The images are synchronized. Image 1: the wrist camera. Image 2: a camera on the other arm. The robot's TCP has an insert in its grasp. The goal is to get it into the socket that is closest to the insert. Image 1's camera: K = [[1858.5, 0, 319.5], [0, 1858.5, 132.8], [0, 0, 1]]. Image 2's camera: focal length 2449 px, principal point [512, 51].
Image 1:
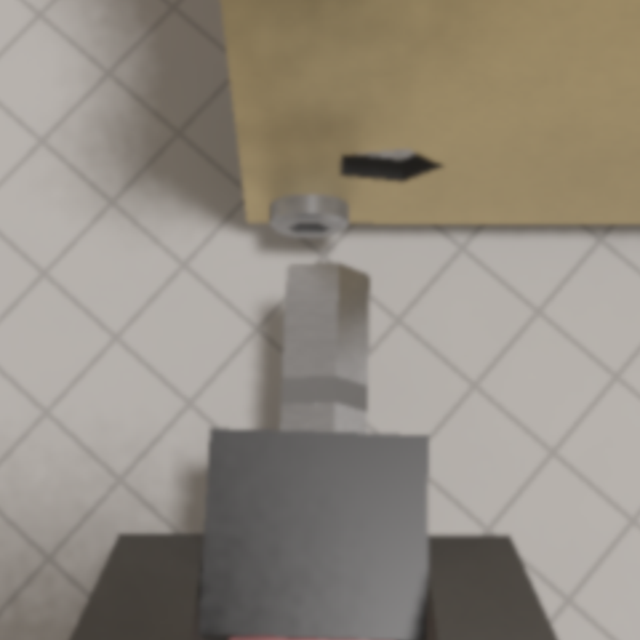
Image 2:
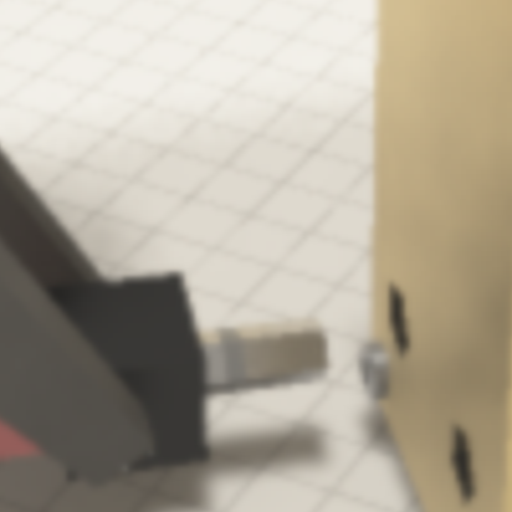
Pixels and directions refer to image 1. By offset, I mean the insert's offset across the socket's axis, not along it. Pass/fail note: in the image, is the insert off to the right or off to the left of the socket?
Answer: Off to the left
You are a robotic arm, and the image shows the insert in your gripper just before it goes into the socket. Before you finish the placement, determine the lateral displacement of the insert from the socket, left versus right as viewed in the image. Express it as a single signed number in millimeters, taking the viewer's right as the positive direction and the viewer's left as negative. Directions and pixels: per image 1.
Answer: -5.2 mm
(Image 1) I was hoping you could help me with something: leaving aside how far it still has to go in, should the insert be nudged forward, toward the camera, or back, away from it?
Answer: forward
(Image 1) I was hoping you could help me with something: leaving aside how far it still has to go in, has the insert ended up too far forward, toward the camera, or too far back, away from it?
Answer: back
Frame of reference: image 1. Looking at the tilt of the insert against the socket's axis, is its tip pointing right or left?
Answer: right
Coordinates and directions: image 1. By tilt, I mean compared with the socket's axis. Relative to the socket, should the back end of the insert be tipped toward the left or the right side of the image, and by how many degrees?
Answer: Toward the right side, 2 degrees
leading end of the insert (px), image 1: [324, 272]
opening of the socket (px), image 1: [387, 165]
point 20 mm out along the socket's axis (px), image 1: [389, 413]
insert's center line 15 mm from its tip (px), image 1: [318, 455]
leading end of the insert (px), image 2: [323, 348]
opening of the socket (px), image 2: [398, 320]
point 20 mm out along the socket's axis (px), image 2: [217, 346]
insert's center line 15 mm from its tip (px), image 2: [189, 365]
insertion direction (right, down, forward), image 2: [0.96, -0.11, 0.28]
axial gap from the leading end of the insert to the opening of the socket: 7.2 mm
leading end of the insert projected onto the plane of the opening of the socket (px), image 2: [386, 339]
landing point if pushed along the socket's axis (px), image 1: [324, 188]
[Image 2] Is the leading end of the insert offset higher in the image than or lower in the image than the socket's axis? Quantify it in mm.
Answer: lower, 1.9 mm
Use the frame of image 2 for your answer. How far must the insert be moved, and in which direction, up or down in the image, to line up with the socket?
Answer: 1.9 mm up
